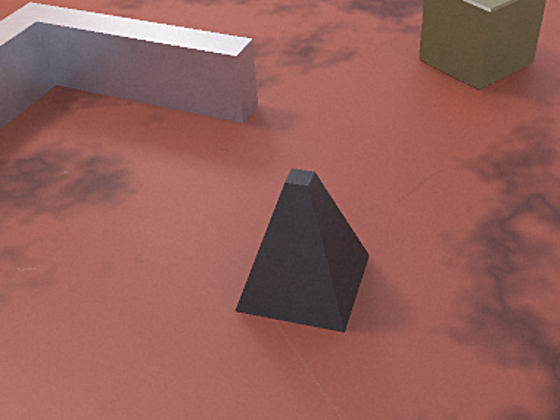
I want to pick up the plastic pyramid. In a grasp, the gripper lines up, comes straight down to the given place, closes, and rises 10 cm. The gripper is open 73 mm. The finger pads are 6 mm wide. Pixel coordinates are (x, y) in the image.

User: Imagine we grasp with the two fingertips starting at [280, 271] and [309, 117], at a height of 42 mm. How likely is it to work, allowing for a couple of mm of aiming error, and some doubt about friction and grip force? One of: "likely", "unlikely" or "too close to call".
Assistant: too close to call
